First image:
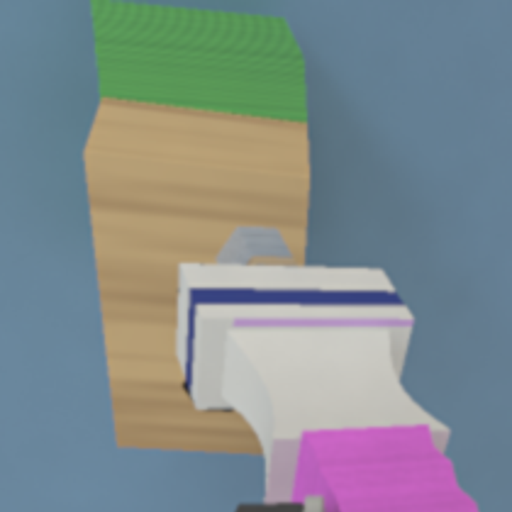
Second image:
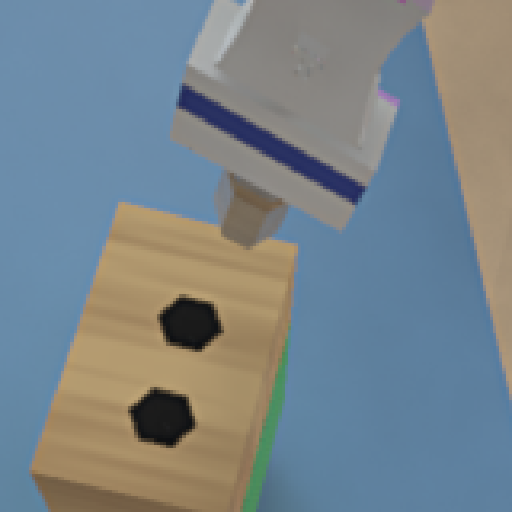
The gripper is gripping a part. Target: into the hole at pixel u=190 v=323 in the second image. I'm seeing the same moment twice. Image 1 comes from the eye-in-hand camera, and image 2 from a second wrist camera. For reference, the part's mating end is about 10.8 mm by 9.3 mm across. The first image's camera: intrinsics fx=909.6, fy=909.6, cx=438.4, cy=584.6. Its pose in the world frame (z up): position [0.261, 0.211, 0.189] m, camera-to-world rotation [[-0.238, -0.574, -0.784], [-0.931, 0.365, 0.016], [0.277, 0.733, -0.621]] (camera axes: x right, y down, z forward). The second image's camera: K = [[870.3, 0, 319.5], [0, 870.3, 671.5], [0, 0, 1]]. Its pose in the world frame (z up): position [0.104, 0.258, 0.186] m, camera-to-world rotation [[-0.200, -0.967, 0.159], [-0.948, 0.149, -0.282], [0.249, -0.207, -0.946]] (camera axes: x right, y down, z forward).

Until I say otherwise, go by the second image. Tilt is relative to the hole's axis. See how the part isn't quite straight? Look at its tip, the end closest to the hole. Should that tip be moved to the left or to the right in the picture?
Right
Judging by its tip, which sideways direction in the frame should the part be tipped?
Right
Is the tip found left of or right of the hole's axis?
right
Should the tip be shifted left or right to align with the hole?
left
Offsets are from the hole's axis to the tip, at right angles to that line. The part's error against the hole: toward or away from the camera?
Away
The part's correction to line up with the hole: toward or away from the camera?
Toward
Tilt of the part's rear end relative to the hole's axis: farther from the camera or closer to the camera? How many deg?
closer, 3.8 degrees
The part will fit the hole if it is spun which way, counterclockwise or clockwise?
counterclockwise
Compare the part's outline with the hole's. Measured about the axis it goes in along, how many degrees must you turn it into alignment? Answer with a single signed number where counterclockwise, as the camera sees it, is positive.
+4.1 degrees
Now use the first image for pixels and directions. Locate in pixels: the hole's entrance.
(214, 293)
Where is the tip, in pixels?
(250, 252)
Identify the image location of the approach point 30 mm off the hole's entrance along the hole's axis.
(203, 411)
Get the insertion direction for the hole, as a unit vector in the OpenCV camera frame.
[-0.12, -0.74, 0.66]
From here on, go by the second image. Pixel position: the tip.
(242, 224)
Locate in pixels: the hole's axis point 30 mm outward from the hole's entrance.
(177, 176)
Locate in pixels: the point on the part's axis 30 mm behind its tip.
(305, 64)
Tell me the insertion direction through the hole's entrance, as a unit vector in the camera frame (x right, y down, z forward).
[-0.09, 0.25, 0.96]
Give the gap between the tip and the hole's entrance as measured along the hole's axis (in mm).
9.8 mm
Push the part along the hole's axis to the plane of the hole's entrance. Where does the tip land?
(242, 267)
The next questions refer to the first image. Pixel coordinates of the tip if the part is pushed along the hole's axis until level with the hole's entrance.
(252, 219)
